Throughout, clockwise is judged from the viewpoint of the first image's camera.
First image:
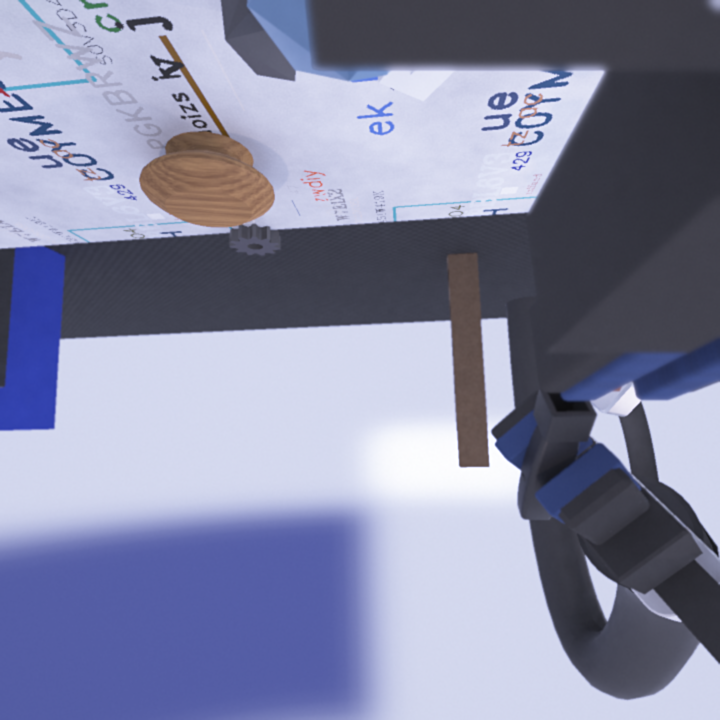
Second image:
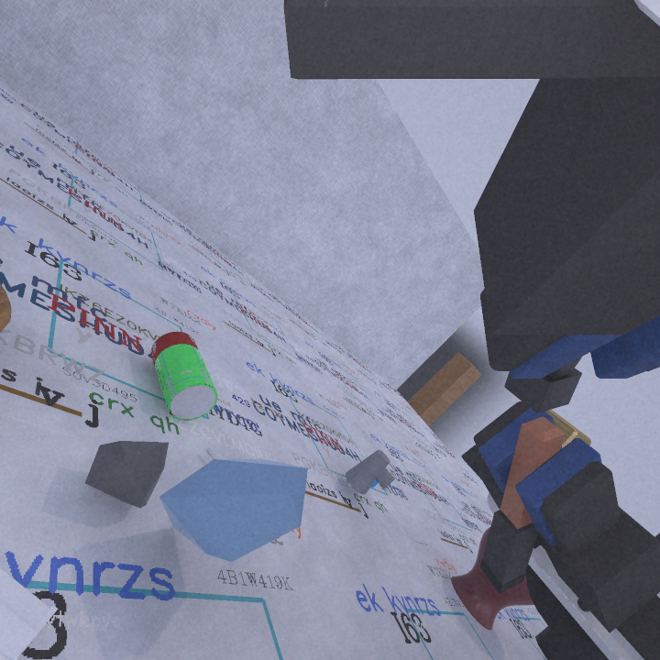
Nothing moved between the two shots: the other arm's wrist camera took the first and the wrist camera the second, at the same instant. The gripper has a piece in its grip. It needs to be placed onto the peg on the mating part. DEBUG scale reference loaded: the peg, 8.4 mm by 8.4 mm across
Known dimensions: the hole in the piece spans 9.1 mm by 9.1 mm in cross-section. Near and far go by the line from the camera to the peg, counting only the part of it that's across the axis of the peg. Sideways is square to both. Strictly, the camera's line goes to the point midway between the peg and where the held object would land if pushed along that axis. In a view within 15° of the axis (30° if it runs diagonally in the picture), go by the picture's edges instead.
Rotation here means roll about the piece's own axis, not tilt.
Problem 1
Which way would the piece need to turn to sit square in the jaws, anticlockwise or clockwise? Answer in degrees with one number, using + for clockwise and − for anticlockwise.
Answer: -23
